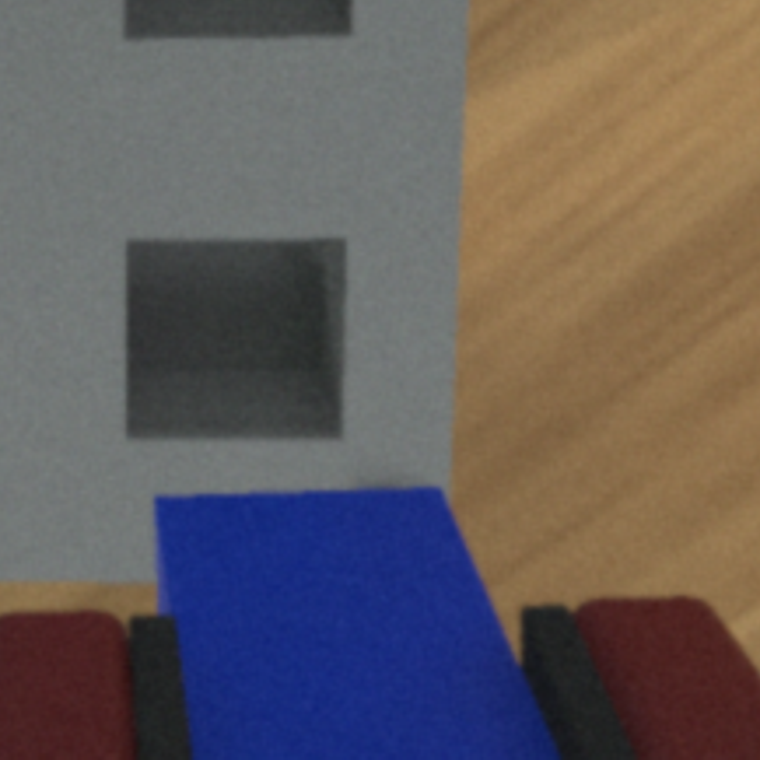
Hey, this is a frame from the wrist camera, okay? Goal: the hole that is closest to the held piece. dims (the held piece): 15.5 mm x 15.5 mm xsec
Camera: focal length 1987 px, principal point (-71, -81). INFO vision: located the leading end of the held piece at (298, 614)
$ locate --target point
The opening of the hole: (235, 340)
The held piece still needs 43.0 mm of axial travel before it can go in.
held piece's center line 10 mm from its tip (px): (325, 721)
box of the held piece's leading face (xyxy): [164, 492, 428, 733]
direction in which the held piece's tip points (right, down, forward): [0.04, -0.20, 0.98]
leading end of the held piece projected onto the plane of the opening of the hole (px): (225, 288)

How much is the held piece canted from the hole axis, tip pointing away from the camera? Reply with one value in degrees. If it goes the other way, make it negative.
+2.4

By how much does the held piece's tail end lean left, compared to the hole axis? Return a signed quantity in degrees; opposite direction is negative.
-1.0

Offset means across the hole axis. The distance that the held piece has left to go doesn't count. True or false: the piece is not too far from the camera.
True

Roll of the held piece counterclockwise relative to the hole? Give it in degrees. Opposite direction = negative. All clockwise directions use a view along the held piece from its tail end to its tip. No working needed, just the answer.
+1.8

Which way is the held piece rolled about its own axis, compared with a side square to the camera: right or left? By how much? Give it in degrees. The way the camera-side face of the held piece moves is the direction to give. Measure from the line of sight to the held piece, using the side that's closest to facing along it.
right, 11.9°
